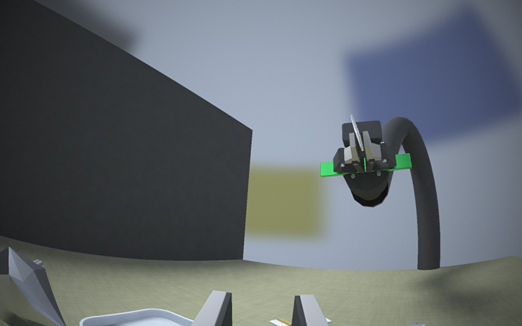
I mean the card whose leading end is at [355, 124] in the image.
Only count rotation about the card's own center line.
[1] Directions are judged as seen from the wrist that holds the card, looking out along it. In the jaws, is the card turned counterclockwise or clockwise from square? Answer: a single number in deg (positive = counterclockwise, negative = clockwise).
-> -12.7
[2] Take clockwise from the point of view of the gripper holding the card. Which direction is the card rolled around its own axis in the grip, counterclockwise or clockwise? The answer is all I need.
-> clockwise
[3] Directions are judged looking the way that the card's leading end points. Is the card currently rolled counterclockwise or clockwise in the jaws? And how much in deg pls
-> clockwise, 12.7°
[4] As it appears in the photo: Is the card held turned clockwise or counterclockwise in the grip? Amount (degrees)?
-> counterclockwise, 12.7°
